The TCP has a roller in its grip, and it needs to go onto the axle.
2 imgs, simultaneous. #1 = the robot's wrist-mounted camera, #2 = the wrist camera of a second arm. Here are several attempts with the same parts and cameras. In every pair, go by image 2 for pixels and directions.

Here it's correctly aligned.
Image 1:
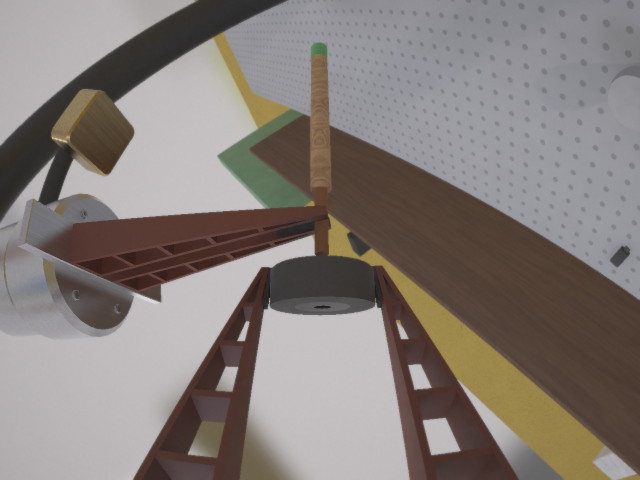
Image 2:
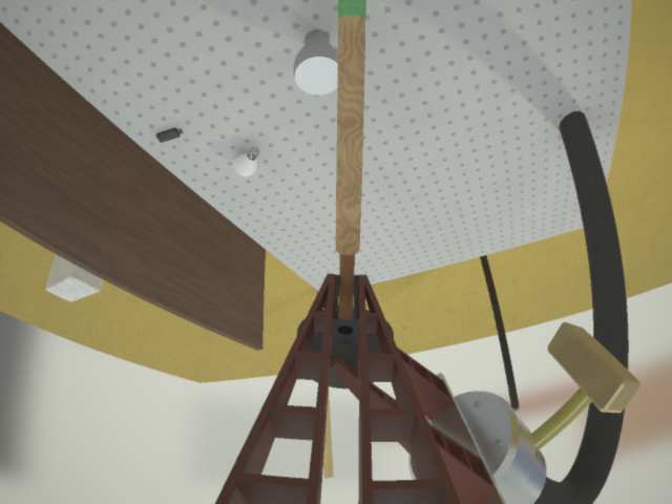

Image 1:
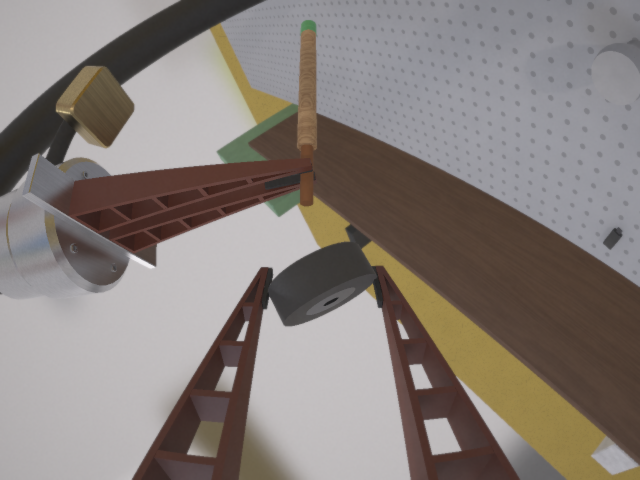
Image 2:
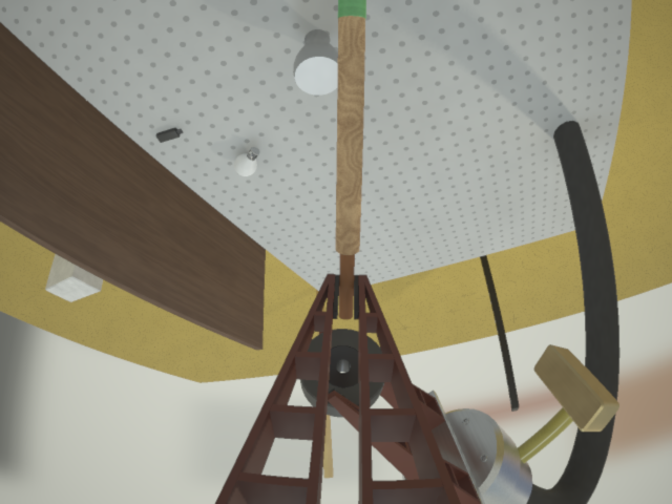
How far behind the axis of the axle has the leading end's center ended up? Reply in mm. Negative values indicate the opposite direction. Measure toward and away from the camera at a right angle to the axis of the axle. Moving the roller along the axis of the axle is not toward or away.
3.0
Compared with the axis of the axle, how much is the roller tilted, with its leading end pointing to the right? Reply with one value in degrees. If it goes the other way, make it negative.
2
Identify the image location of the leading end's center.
(343, 366)
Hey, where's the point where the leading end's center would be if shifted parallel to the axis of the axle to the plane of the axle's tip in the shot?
(344, 312)
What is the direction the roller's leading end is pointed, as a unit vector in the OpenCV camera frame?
[0.02, -0.65, -0.76]
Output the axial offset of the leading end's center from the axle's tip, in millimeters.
30.2

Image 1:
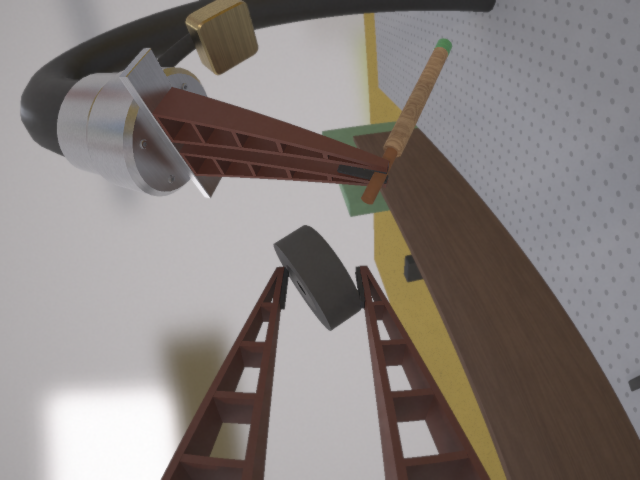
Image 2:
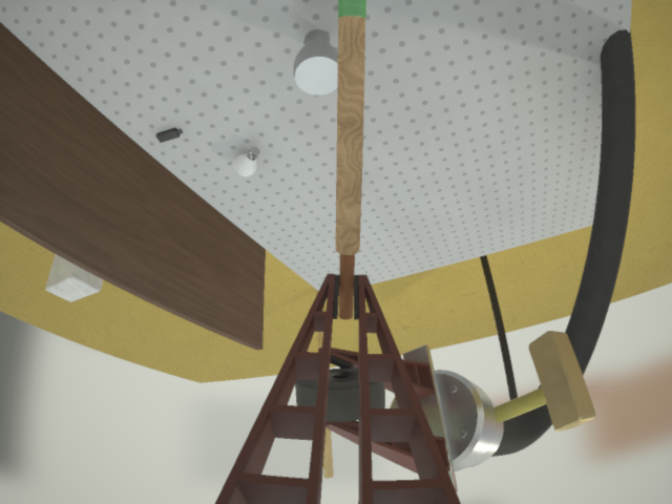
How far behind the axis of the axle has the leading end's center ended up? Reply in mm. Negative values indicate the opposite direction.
-0.5
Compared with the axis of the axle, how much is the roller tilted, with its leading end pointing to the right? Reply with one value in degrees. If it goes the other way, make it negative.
-4
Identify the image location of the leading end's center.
(339, 376)
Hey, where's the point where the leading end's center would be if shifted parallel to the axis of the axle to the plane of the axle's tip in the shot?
(341, 316)
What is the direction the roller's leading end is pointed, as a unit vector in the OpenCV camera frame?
[-0.05, -0.99, 0.10]
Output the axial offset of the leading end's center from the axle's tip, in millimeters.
34.0

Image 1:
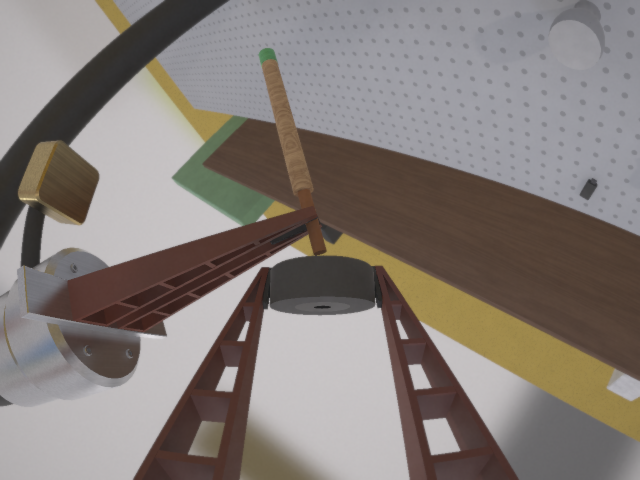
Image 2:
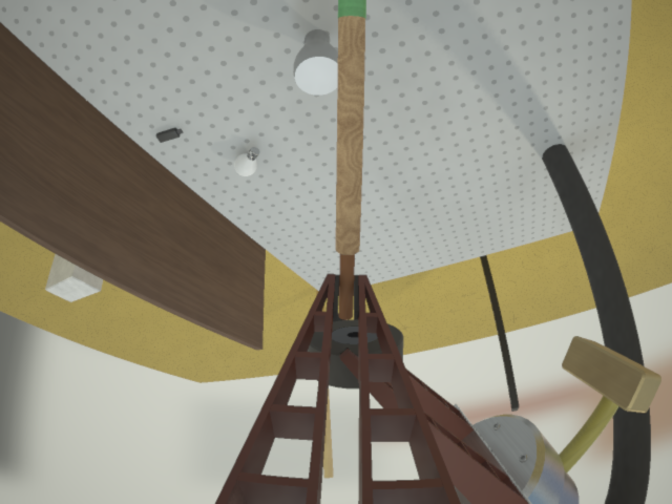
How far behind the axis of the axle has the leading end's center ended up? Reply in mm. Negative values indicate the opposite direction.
-0.8
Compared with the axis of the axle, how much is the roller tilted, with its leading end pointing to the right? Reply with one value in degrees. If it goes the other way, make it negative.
-3
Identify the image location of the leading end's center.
(355, 334)
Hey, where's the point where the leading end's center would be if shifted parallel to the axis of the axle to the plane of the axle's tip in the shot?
(355, 317)
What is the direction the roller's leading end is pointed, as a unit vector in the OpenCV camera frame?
[-0.03, -0.99, -0.15]
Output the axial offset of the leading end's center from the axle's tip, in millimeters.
8.9

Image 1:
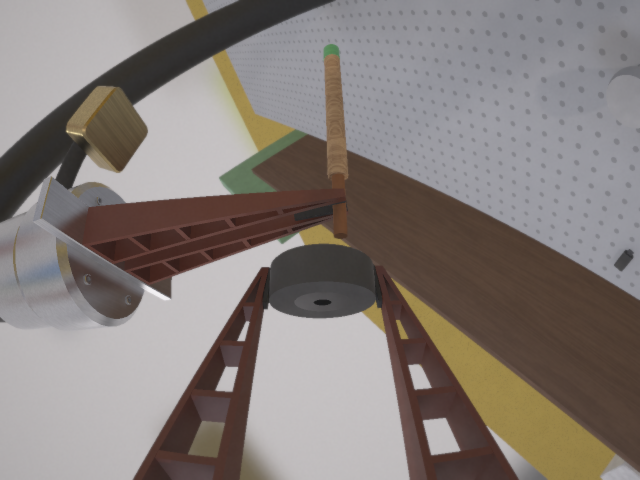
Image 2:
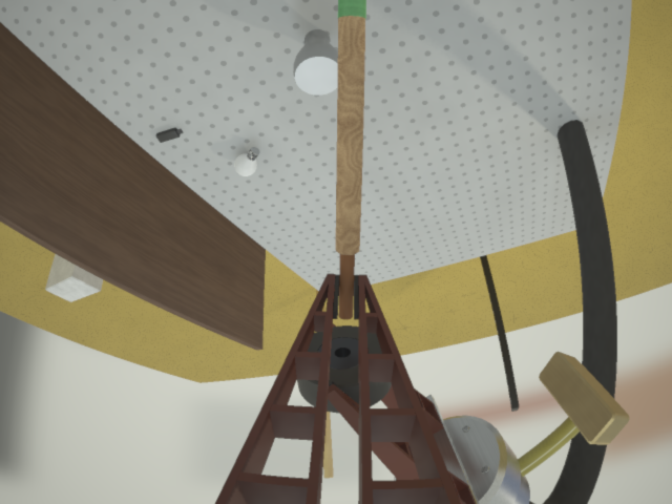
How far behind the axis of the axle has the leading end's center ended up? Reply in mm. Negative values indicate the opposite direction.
-8.4
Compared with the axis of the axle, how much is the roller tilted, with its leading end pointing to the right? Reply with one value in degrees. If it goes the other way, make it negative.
-5
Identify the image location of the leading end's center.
(342, 352)
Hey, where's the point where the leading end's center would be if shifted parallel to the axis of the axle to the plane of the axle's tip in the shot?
(343, 326)
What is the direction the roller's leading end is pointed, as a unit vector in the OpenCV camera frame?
[-0.08, -0.92, -0.39]
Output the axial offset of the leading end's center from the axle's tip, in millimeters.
13.2

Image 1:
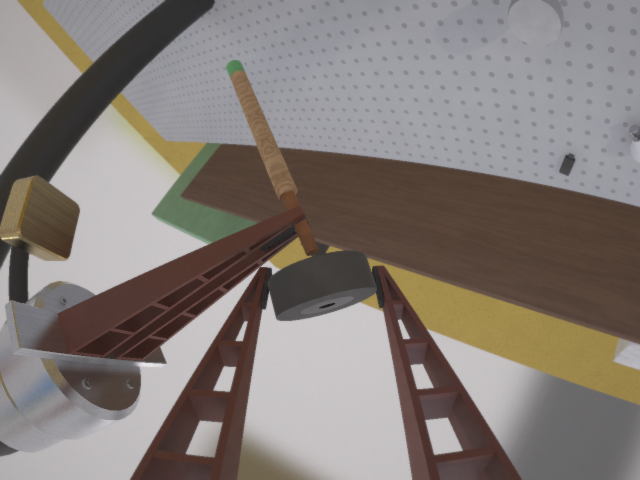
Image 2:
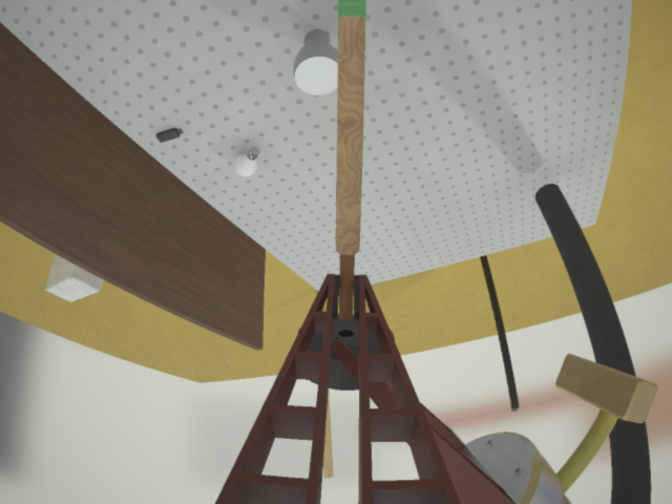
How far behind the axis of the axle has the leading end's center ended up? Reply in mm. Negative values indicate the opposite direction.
-1.3
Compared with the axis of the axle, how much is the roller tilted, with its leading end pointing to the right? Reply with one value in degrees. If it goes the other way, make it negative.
1
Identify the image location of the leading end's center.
(346, 333)
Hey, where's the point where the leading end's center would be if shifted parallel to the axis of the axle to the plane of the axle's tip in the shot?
(346, 317)
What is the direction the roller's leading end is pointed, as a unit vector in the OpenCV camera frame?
[0.03, -0.96, -0.27]
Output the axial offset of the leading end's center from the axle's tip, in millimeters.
8.1
